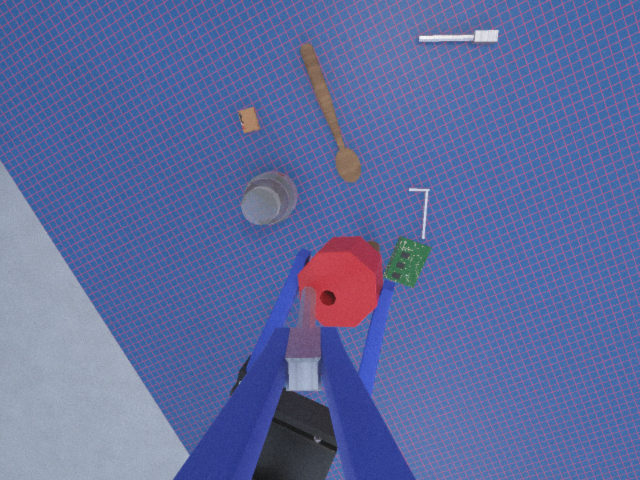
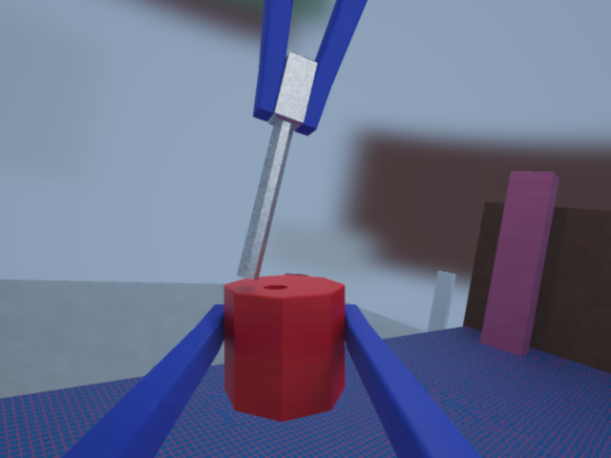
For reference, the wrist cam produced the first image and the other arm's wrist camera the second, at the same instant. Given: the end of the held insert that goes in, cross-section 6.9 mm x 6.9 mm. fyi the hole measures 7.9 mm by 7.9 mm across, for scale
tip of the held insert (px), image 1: (308, 293)
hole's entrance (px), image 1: (327, 298)
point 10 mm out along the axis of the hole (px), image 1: (323, 305)
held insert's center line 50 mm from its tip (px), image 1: (306, 334)
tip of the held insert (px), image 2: (247, 277)
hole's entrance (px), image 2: (275, 287)
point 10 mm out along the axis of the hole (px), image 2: (275, 257)
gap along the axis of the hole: 3.2 mm
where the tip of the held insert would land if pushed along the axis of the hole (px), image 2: (247, 287)
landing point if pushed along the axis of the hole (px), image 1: (310, 290)
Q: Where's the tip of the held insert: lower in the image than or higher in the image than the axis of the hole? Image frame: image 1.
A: higher
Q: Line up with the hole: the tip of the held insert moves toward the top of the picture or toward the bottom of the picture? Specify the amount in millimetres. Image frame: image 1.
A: down, 3.0 mm
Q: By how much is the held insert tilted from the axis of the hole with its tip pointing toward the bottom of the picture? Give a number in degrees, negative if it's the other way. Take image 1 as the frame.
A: 3.5
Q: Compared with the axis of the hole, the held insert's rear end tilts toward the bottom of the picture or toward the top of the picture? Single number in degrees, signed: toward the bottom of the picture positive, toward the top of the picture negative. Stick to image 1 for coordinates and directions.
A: -3.5
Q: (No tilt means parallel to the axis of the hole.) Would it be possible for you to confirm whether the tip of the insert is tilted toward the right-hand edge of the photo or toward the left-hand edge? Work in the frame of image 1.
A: It is tilted toward the left-hand edge.
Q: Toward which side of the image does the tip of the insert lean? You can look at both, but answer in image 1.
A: Left
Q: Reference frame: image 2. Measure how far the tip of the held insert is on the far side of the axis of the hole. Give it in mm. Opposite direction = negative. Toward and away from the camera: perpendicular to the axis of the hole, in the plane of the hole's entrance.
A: 1.2
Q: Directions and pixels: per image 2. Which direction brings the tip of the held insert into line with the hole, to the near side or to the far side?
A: near side
